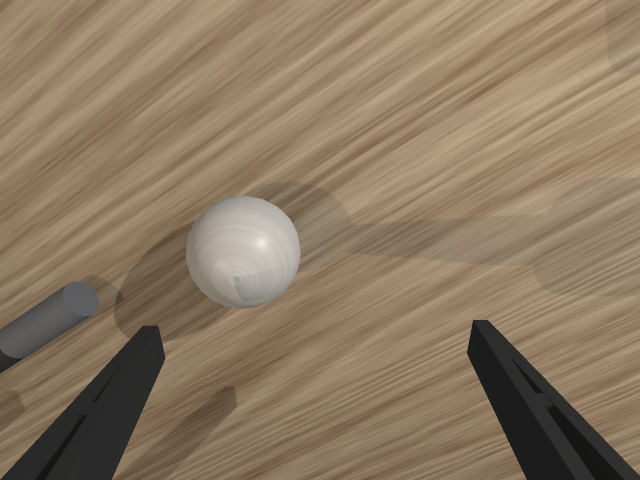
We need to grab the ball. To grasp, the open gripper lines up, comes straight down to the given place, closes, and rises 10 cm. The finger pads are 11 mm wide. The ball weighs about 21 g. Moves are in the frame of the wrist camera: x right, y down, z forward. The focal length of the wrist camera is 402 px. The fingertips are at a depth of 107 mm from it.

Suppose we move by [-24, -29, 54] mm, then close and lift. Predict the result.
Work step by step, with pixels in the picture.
Open fingertips: [153, 234] and [359, 231]
Their height above the table: 4 mm
Way in: clear.
The fingers overlap it by 36 mm from their tips.
Width at the pads: 40 mm
Once gripped, the pads press on it head-on.
Weight: about 21 g
Center of mass: [244, 251], 1 mm horizontally from the middle of where it's gripped
The pads can hold that.
Answer: It's held firmly, and lifts cleanly.

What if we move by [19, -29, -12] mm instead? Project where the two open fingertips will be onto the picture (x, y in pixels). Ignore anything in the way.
[223, 234] and [569, 229]

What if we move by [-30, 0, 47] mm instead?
[132, 311] and [347, 307]

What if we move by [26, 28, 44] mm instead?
[276, 386] and [493, 382]

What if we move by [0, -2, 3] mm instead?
[165, 331] and [466, 326]
